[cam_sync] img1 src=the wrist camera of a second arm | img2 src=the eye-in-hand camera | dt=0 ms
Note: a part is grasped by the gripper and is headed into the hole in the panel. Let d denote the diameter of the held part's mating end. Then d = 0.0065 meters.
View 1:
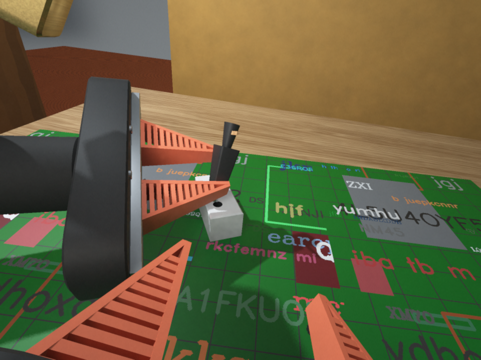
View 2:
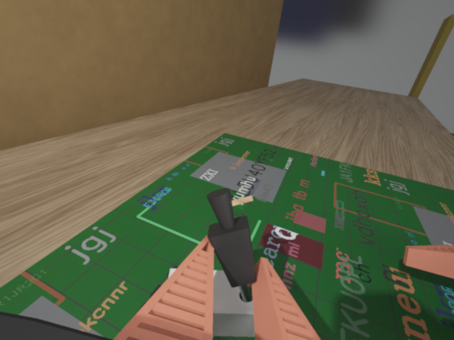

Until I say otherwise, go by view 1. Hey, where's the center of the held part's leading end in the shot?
(213, 200)

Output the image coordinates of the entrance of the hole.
(217, 204)

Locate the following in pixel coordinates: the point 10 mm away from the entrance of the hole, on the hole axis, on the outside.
(218, 192)

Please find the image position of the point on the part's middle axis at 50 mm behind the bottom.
(230, 130)

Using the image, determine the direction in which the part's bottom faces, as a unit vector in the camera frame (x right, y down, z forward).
[-0.25, 0.96, 0.10]

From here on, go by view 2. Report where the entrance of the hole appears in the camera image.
(245, 295)

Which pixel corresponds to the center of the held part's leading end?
(248, 297)

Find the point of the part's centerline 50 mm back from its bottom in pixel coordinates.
(221, 201)

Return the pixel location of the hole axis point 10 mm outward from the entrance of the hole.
(248, 283)

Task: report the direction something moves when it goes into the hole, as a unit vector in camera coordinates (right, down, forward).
[-0.10, 0.87, 0.49]

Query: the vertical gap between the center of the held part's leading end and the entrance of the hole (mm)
4.2 mm

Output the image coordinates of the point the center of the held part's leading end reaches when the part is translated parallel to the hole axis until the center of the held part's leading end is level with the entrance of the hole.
(247, 302)

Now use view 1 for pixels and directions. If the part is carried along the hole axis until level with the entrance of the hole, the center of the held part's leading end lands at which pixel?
(213, 205)

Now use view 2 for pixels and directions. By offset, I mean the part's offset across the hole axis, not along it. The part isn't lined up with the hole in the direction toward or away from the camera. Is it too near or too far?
Too near

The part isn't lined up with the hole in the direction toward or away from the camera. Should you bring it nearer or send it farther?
Farther

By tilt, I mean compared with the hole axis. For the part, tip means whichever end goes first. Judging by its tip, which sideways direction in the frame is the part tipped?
Right

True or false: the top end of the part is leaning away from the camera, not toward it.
True

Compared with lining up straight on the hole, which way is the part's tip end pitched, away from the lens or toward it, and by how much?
Toward the lens, 12°

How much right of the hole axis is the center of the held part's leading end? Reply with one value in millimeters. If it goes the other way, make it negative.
1.6

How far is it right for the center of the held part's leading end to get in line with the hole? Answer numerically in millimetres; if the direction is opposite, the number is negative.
-1.6
